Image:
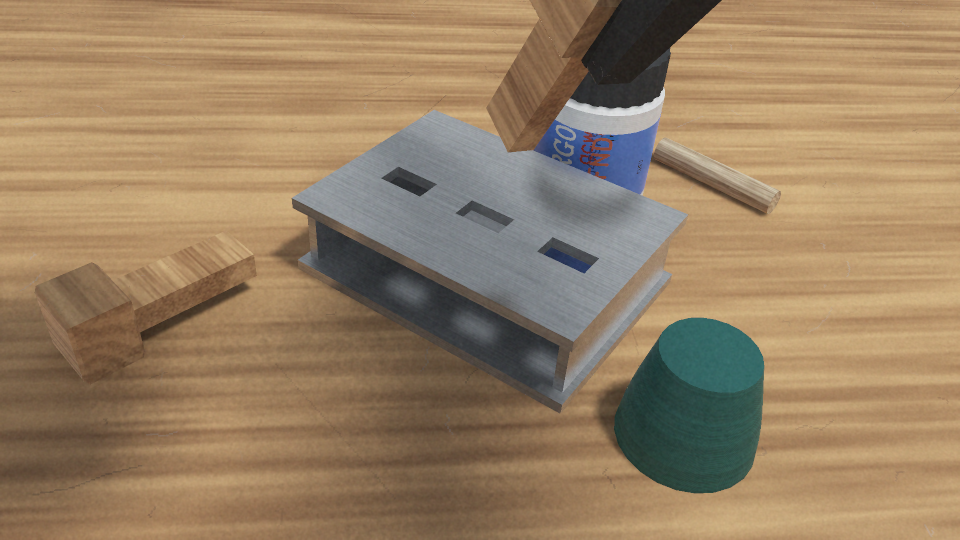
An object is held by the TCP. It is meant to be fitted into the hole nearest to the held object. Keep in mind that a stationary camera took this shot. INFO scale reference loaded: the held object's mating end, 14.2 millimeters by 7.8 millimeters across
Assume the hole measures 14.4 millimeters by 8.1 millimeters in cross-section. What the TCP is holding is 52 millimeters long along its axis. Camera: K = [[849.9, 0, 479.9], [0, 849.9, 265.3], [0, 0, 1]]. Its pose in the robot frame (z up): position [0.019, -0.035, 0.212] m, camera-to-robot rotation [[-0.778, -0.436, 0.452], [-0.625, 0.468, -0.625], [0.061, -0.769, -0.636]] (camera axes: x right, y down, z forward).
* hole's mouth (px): [484, 216]
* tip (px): [509, 129]
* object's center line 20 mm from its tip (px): [544, 75]
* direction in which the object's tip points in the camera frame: [-0.38, 0.51, 0.77]

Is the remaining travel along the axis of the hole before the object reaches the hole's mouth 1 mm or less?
no
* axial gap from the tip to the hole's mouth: 29.8 mm
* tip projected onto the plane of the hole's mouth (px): [500, 223]

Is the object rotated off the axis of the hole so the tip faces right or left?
left

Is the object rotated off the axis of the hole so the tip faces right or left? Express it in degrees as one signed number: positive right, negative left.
-20

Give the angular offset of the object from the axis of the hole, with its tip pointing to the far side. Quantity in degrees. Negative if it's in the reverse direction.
15

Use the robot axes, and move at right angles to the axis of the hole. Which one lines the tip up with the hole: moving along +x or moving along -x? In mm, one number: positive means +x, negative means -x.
5.2

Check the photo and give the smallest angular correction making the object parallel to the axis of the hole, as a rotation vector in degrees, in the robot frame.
[0, 25, 0]

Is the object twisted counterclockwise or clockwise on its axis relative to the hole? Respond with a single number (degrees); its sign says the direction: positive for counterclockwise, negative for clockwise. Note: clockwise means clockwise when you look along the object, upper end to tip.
-27

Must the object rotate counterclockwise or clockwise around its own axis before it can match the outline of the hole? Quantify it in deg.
27 deg counterclockwise

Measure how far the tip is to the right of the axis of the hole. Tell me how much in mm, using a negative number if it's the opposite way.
4.5

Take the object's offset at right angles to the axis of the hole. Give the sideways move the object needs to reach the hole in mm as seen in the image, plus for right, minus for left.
-4.5 mm

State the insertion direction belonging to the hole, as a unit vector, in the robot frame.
[0.00, 0.00, -1.00]

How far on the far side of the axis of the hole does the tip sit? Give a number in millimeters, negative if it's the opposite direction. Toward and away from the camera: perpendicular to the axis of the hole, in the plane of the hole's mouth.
-2.6

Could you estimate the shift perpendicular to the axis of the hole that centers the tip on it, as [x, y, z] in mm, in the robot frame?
[5.2, 0.5, 0.0]
